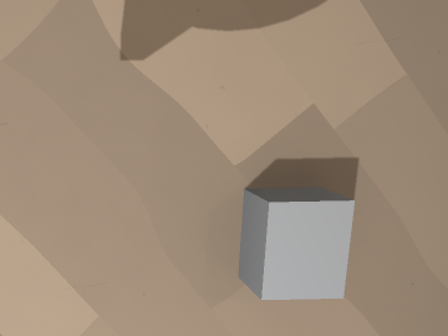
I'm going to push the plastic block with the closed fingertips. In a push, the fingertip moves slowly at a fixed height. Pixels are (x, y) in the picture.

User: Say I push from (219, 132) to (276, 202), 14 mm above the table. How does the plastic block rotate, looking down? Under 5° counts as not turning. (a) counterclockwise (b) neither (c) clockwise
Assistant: b
